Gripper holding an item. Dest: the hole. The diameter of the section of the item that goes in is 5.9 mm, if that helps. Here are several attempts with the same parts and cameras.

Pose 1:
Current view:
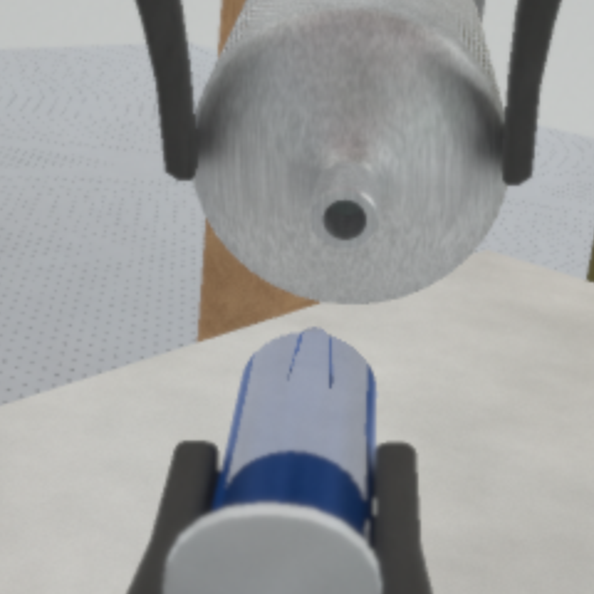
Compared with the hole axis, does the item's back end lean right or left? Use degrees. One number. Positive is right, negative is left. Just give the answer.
0
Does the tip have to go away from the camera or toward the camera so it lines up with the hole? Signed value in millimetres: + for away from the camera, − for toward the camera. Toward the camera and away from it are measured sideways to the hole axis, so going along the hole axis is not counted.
-7
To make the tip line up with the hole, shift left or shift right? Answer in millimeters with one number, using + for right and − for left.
2
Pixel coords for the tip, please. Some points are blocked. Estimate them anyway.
(314, 341)
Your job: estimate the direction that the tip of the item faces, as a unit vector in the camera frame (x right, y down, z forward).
[0.02, -0.46, 0.89]

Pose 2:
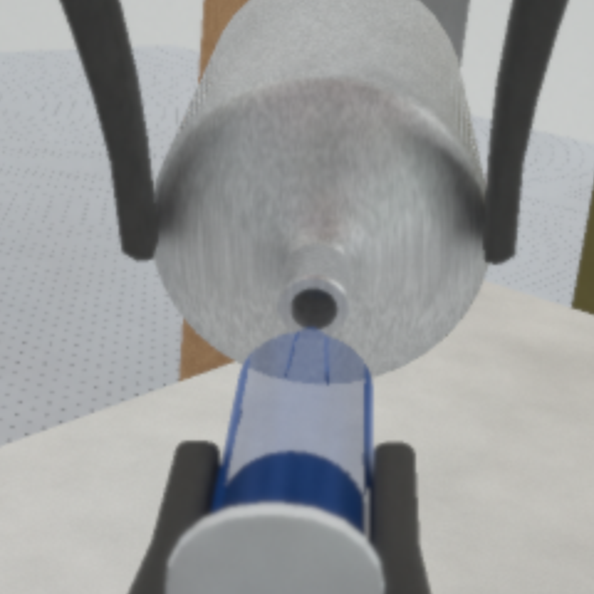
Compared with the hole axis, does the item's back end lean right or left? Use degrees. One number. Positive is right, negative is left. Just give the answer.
0
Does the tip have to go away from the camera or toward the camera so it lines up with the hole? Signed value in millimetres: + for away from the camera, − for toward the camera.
0
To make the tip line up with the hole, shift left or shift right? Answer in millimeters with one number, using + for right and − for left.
0
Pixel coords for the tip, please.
(310, 341)
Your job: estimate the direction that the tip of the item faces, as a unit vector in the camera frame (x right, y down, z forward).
[0.00, -0.46, 0.89]

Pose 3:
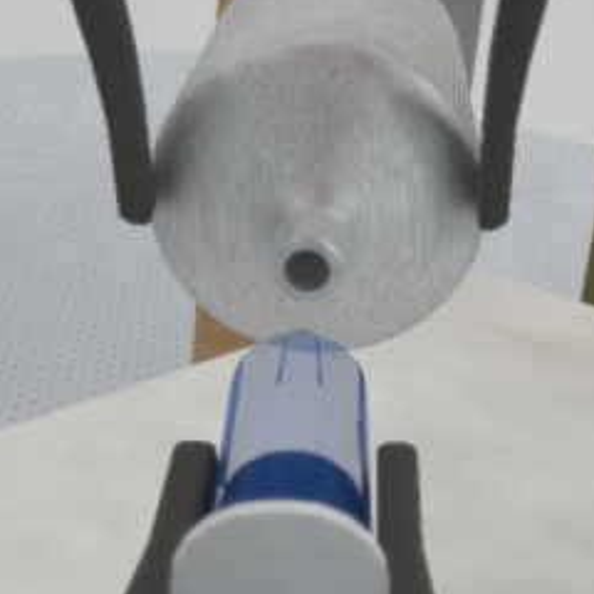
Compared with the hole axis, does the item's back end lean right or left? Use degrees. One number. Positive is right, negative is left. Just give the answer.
2
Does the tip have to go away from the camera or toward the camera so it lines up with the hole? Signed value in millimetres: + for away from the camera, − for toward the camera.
-5
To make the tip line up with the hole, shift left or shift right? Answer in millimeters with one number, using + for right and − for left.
-1
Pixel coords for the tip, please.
(302, 343)
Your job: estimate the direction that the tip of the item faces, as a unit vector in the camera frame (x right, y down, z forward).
[-0.02, -0.45, 0.89]
